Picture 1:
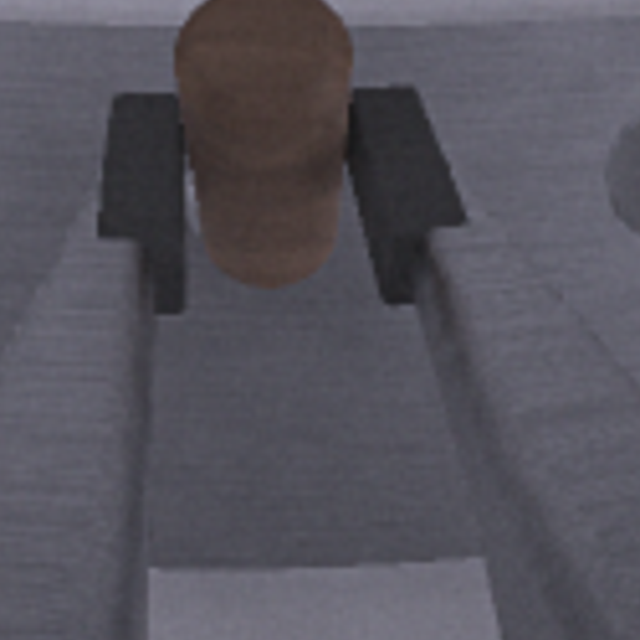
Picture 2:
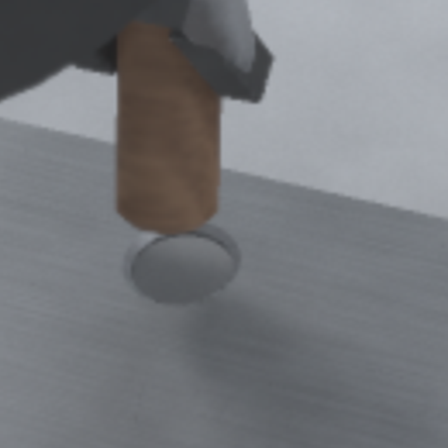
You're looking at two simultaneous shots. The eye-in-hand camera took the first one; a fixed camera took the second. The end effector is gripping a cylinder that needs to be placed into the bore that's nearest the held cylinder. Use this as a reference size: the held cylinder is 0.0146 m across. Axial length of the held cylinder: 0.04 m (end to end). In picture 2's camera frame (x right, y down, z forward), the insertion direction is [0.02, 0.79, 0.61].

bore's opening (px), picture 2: [181, 261]
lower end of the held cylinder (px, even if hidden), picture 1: [269, 231]
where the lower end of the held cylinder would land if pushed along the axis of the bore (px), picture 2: [174, 282]

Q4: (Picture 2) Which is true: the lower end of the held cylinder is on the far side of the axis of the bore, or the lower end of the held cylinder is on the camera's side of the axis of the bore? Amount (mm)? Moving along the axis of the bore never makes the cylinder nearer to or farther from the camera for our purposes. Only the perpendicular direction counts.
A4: camera's side, 4.0 mm

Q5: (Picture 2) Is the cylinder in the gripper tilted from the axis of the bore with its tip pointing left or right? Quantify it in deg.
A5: left, 7°

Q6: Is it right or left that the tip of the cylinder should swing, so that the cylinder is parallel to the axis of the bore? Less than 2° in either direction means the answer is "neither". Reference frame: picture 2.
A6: right
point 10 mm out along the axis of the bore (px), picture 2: [175, 212]
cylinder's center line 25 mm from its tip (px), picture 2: [170, 50]
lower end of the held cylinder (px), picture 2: [167, 220]
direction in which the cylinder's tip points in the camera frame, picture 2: [-0.04, 0.97, 0.24]

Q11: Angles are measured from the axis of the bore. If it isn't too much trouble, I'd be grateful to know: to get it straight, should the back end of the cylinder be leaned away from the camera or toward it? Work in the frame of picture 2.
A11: Toward

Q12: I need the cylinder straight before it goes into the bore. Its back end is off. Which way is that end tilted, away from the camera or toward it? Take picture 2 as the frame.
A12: Away from the camera.
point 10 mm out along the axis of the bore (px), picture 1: [261, 194]
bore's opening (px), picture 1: [257, 194]
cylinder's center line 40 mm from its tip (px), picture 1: [262, 45]
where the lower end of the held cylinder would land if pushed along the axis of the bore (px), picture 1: [263, 229]
